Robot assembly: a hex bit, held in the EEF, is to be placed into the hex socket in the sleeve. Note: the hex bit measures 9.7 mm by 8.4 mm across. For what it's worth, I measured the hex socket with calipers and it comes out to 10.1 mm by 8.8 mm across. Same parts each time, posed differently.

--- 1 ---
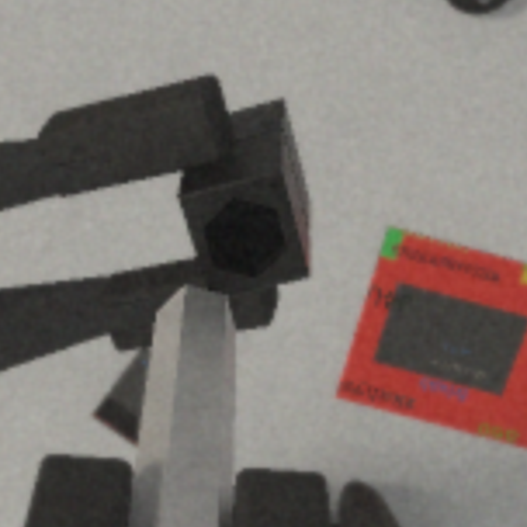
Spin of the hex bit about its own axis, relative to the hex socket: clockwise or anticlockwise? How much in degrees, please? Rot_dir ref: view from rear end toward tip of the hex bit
1° clockwise
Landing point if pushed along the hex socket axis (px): (198, 310)
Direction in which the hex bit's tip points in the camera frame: [0.03, -0.58, 0.82]
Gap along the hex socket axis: 2.6 mm

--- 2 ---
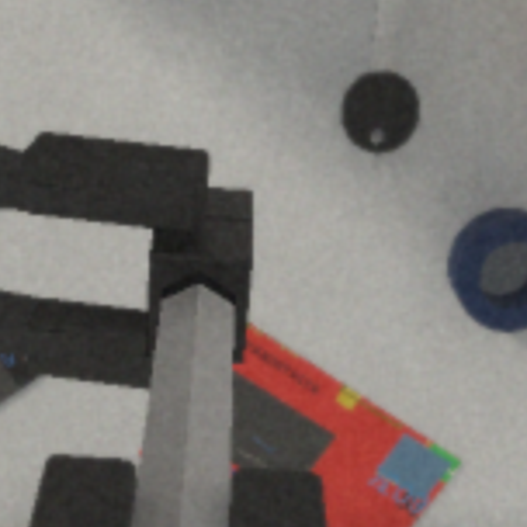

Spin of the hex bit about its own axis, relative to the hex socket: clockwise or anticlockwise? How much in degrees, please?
0°
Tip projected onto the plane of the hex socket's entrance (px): (197, 311)
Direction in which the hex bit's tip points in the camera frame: [0.03, -0.58, 0.82]
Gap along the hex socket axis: 2.4 mm
